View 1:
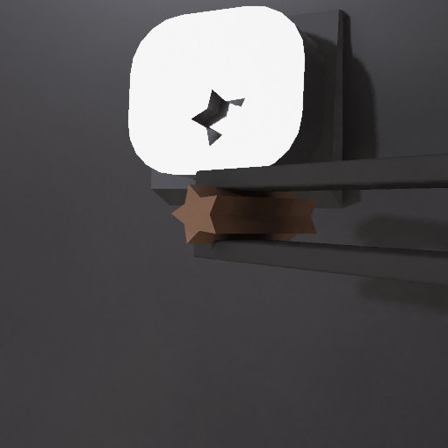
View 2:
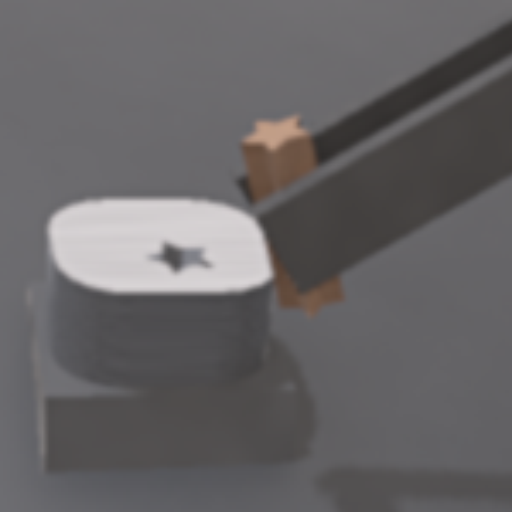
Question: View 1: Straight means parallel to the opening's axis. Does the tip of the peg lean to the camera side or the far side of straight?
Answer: It leans to the camera side, by 17°.
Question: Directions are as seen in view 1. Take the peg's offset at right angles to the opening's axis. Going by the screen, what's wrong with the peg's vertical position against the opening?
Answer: It's low
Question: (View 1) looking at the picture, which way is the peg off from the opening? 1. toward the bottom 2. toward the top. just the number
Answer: 1
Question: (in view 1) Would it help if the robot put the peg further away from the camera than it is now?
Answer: Yes
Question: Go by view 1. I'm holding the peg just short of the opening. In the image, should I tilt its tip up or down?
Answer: Down
